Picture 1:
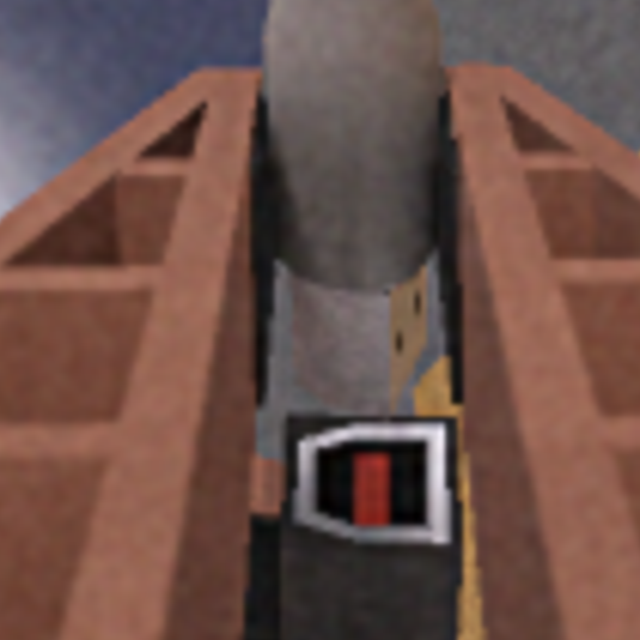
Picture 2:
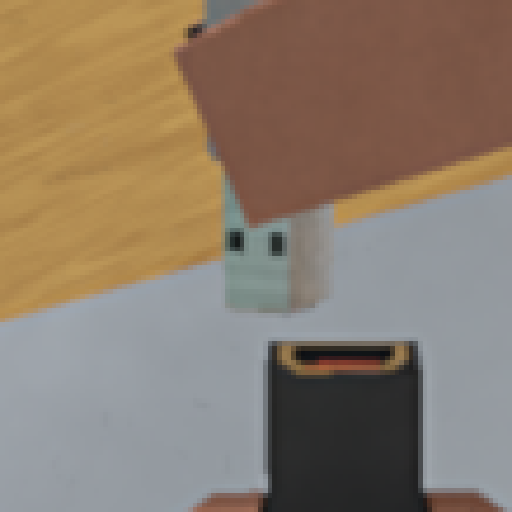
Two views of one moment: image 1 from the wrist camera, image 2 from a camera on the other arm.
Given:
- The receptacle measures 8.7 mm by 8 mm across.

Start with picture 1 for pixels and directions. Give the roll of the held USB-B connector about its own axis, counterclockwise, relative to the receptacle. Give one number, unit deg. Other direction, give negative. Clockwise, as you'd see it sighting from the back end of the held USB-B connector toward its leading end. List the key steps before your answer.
Across its leading end, its midline runs from (308, 359) to (408, 382)
Matched to the receptacle, that would run from (305, 371) to (410, 370)
So it's rolled about 19° clockwise
=> -19
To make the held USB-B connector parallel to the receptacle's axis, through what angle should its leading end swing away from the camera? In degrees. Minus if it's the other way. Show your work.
Leading end at (358, 370)
30 mm back along its center line: (352, 28)
If it were straight, that would be at (367, 22)
The difference has a component of 6.4 px towards the camera
At about 9.3 px/mm, that's 6.4 / 9.3 = 0.7 mm
Its back end leans asin(0.7 / 30) = 1° that way, so its leading end points away from the camera
=> -1
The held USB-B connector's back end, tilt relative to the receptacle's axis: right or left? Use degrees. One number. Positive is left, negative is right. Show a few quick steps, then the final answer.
Leading end at (358, 370)
30 mm back along its center line: (352, 28)
If it were straight, that would be at (367, 22)
The difference has a component of 14.9 px left
At about 16.08 px/mm, that's 14.9 / 16.08 = 0.9 mm
Its back end leans asin(0.9 / 30) = 2° that way, so its leading end points right
=> 2
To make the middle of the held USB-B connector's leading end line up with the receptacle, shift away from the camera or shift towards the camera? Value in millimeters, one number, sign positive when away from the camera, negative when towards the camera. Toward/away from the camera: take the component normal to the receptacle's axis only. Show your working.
Picture 1: leading end at (358, 370), receptacle at (371, 482)
Picture 2: leading end at (272, 302), receptacle at (343, 357)
Let g be the gap along the axis, d the offset away from picture 1's camera, and s the offset to the right in picture 1
s ≈ -1.2 mm
In picture 1 it looks 7.6 mm out along the axis: 0.69 g + 0.72 d = 7.6
In picture 2 it looks 4.6 mm out along the axis: 0.97 g + 0.23 s = 4.6
Solving: g = 5.0 mm, d = 5.7 mm
=> -5.7
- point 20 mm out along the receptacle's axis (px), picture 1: (378, 263)
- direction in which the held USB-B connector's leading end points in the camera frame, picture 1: [0.03, 0.79, 0.61]
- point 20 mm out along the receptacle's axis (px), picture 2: (340, 115)
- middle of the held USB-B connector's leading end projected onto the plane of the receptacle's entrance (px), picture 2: (273, 360)
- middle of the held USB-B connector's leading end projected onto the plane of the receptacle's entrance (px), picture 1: (356, 421)
